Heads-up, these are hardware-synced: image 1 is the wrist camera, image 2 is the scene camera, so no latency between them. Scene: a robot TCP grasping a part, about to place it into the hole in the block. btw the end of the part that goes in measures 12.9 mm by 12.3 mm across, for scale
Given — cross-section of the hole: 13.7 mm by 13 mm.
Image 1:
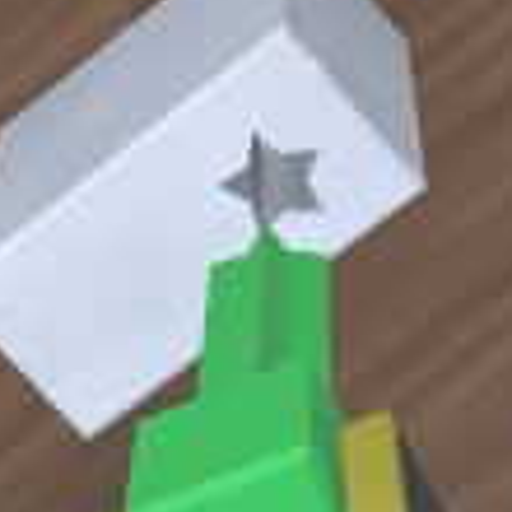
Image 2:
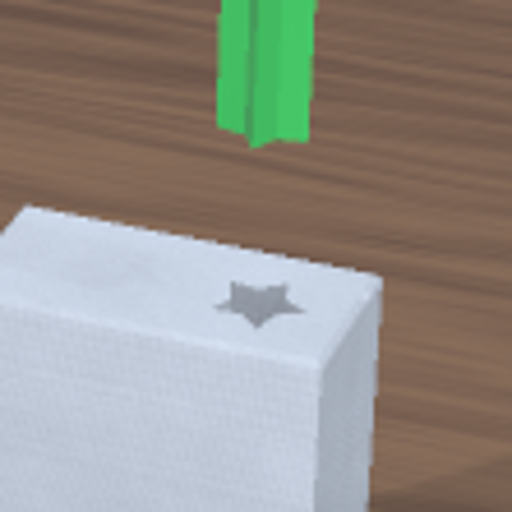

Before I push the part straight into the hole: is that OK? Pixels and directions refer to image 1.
Not yet. Twist the part 15° anticlockwise, as seen from its rear end. Then guide it straight in.
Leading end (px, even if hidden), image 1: x=271, y=275
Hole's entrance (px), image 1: x=274, y=183
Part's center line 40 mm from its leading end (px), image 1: x=263, y=458
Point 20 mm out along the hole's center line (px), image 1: x=272, y=251
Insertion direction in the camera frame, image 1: [0.01, -0.35, 0.94]
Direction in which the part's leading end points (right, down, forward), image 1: [0.01, -0.35, 0.94]
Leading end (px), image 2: x=266, y=129
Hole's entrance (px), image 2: x=258, y=302
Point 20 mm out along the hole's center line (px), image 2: x=263, y=173
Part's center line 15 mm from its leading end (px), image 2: x=270, y=26
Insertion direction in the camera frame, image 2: [-0.01, 0.76, 0.65]
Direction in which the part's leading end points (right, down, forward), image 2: [-0.01, 0.76, 0.65]
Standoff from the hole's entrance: 26.4 mm
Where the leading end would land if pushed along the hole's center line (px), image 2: x=258, y=302
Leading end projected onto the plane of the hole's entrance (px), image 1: x=274, y=181
